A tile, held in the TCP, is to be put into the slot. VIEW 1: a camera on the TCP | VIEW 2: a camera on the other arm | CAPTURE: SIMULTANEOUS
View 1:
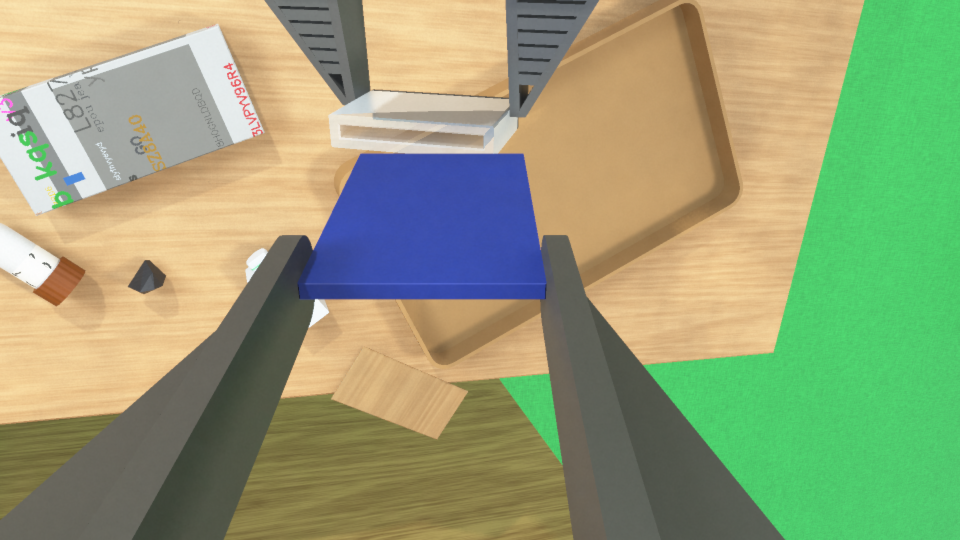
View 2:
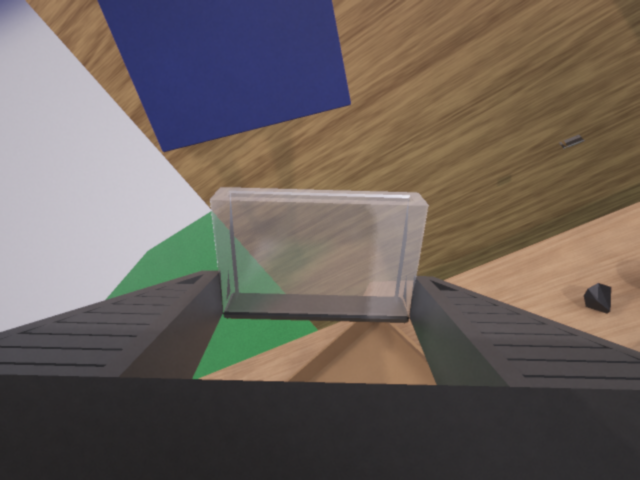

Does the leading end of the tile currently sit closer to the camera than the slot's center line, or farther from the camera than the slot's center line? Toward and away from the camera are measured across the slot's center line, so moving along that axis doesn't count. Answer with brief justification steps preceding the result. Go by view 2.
View 2: tip at [255, 128], slot at [319, 196]
View 1: tip at [442, 159], slot at [409, 137]
Let g be the gap along the axis, d the offset away from view 2's camera, and s the offset to the right in view 2
s ≈ -12.9 mm
In view 2 it looks 12.9 mm out along the axis: 0.95 g + 0.31 d + 0.03 s = 12.9
In view 1 it looks 8.7 mm across the axis (down is positive): 0.82 d - 0.57 s = 8.7
Solving: g = 13.5 mm, d = 1.6 mm
So: farther
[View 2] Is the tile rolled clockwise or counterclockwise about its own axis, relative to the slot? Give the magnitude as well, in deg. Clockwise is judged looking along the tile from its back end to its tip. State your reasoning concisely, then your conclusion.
Across its tip, its midline runs from [165, 151] to [350, 104]
Matched to the slot, that would run from [165, 151] to [350, 104]
So it's rolled about 0°
So: 0°
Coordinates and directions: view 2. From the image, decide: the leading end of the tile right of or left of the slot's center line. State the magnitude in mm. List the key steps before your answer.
Tip at [255, 128], slot at [319, 196]
Gap along the axis ≈ 13.4 mm
Pushed straight in, it lands at [259, 193]
Its miss has a component of 60.4 px left
Scale that way ≈ 4.7 px/mm
Offset = 60.4 / 4.7 = 12.9 mm
So: left, 12.9 mm
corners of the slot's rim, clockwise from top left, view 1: [339, 125], [483, 136], [483, 149], [340, 137]
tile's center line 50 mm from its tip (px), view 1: [428, 247]
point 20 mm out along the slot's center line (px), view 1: [380, 161]
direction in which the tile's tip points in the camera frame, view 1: [0.00, -0.45, 0.90]
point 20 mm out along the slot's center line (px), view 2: [322, 94]
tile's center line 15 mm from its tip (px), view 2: [229, 43]
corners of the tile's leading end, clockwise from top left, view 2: [162, 152], [168, 149], [350, 103], [351, 105]
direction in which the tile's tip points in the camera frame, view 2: [0.23, 0.88, 0.42]
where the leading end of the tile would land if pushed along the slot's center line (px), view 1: [458, 142]
